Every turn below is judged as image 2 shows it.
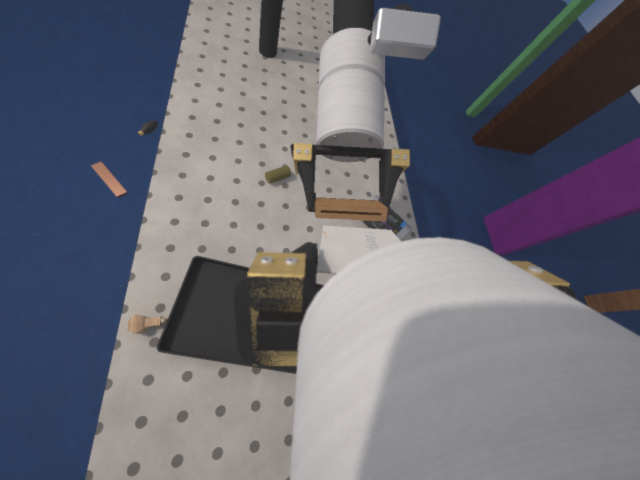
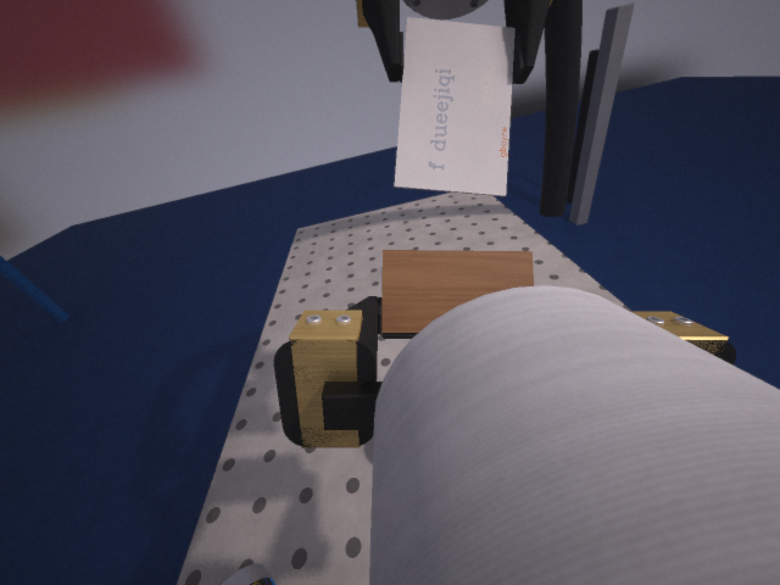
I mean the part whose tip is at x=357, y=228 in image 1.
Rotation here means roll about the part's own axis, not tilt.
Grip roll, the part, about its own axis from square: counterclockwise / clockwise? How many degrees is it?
0°
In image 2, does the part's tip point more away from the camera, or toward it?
Toward
